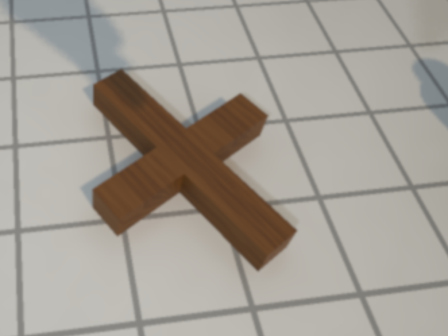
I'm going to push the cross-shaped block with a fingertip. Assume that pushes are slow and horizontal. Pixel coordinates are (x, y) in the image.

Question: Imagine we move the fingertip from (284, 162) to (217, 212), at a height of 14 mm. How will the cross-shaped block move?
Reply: It slides, and turns clockwise by about 20° (seen from above).
